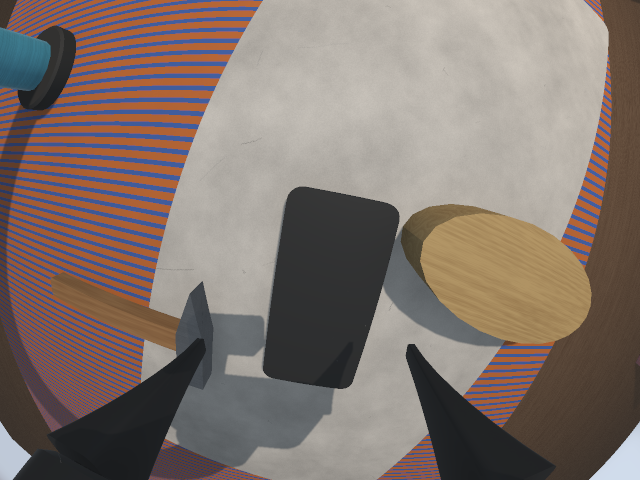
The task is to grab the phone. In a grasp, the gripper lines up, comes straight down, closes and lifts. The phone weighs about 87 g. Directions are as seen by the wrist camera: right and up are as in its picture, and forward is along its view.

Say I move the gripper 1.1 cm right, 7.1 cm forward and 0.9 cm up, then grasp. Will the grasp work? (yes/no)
yes

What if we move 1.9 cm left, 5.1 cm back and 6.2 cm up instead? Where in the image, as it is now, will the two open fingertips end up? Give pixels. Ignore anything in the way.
[101, 215] and [405, 212]

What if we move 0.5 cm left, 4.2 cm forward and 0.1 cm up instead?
[221, 320] and [379, 324]

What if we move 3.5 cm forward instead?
[225, 325] and [390, 329]

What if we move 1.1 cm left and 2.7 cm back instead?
[161, 361] and [398, 375]
